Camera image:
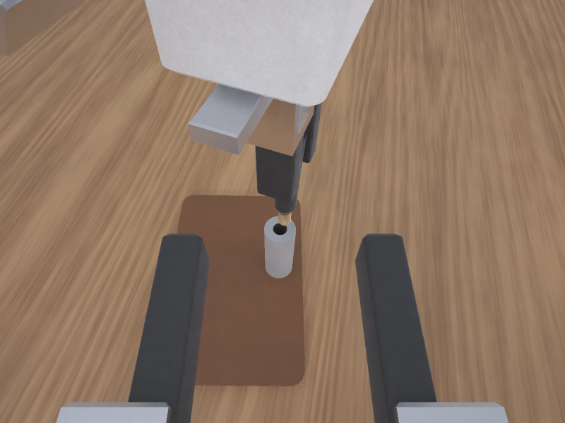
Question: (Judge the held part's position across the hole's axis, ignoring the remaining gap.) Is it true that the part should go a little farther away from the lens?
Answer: No

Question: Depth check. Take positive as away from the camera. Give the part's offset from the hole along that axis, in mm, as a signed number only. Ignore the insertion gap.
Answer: +3.1

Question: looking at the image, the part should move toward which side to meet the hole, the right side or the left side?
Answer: the left side

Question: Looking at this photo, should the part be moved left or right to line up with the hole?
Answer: It should be moved left.

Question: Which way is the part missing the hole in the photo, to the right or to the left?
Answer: It's missing it to the right.
